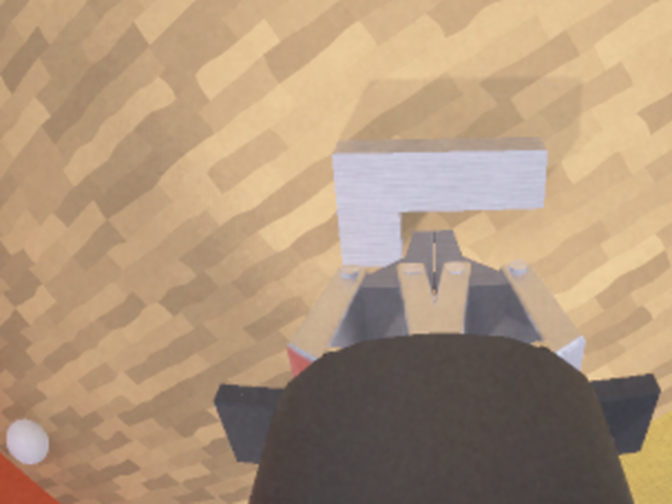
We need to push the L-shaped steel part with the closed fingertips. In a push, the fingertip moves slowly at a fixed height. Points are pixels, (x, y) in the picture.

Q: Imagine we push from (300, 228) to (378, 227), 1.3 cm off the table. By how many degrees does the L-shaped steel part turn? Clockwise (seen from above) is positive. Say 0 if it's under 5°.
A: -6
